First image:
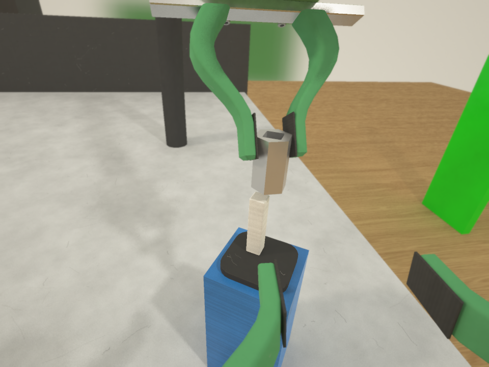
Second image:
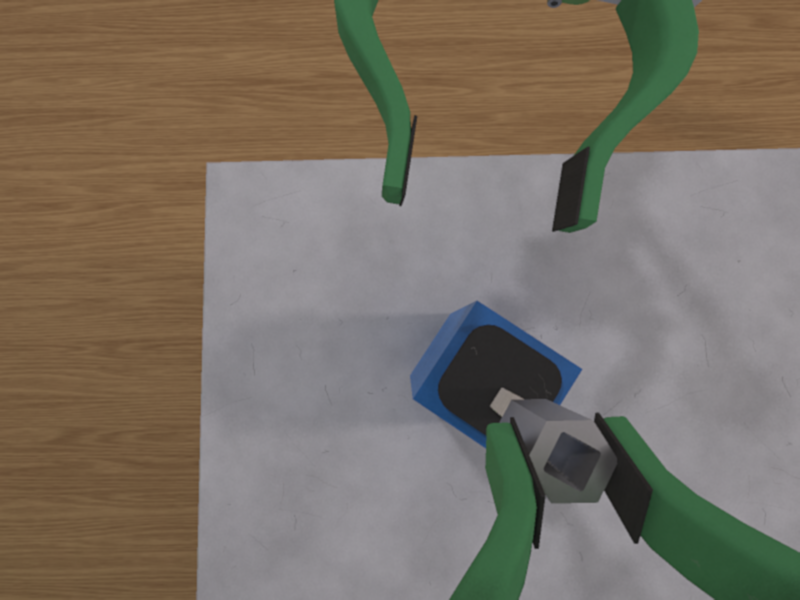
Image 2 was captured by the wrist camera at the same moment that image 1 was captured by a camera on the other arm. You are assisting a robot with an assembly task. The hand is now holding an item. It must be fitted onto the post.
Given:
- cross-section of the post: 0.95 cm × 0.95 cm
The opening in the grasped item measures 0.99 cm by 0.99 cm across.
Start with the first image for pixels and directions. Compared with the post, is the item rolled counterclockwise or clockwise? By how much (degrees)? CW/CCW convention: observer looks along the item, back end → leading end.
counterclockwise, 5.0°
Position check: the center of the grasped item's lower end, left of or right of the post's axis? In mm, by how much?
right, 4 mm
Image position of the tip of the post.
[259, 196]
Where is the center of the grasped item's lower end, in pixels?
[268, 186]
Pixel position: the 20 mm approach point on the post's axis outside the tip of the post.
[262, 166]
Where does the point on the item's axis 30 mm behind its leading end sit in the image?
[273, 137]
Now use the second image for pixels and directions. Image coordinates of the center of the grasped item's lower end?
[529, 429]
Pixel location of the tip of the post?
[537, 424]
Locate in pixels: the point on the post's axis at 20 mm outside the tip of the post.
[561, 441]
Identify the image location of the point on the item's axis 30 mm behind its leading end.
[570, 459]
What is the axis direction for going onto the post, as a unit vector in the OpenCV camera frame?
[0.01, 0.09, 1.00]
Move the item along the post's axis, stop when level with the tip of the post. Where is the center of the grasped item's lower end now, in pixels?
[522, 424]
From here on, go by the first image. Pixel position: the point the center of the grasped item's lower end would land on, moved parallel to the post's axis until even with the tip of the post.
[267, 196]
